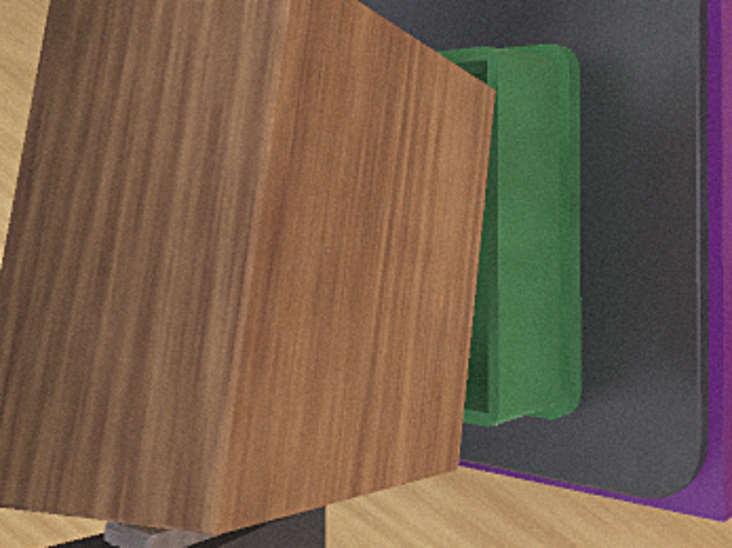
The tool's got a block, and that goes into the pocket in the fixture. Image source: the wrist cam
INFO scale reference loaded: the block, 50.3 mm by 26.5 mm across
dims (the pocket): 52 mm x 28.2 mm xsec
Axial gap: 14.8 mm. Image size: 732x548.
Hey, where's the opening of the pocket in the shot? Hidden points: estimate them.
(419, 233)
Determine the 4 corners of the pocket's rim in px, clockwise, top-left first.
(357, 71), (487, 59), (488, 413), (358, 391)
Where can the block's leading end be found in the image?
(388, 269)
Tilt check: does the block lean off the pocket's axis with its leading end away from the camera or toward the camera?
Away
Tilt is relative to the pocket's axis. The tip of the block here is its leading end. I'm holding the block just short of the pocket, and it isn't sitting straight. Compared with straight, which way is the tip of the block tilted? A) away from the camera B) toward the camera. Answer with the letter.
A
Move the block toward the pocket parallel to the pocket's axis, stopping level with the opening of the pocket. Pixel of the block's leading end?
(465, 260)
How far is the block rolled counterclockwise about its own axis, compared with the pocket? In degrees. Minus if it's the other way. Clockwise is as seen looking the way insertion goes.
0
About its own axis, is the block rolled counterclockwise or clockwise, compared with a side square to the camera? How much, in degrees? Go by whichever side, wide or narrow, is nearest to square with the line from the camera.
6 degrees counterclockwise
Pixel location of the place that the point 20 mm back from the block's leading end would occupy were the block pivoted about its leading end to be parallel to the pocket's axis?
(257, 283)
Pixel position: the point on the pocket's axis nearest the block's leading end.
(341, 239)
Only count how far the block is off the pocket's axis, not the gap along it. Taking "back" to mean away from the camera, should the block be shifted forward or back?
back
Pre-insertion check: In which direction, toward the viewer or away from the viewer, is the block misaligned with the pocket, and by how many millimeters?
Toward the viewer, 9.2 mm
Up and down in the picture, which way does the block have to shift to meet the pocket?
Up
